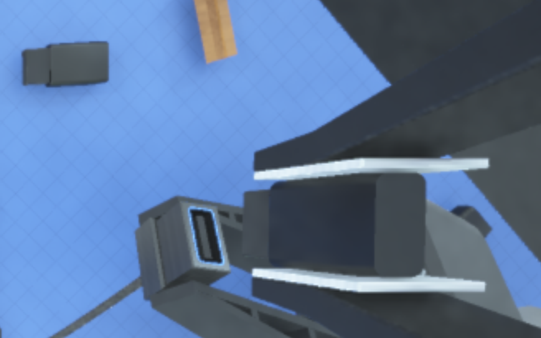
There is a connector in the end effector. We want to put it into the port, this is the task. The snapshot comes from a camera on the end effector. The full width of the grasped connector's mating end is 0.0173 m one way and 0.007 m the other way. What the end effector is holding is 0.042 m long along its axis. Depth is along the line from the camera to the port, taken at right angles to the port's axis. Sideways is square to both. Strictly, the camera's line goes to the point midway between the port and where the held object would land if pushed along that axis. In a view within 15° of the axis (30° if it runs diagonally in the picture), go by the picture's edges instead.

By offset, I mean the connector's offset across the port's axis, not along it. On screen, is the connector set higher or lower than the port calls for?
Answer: lower
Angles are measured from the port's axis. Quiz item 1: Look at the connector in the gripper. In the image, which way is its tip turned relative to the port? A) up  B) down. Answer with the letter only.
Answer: A
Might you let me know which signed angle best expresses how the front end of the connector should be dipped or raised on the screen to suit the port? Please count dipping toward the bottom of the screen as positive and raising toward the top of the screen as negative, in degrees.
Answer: +20°
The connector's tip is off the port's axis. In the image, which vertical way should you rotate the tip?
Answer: Down
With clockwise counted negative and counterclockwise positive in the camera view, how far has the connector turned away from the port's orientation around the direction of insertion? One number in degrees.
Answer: +7°
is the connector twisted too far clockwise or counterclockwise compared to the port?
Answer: counterclockwise
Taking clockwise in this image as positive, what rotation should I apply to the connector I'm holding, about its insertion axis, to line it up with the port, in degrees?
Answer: +7°
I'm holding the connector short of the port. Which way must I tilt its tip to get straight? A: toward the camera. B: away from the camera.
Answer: A
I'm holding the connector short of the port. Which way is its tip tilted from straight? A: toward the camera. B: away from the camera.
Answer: B
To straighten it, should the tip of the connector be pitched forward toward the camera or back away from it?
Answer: The tip should be pitched forward toward the camera.
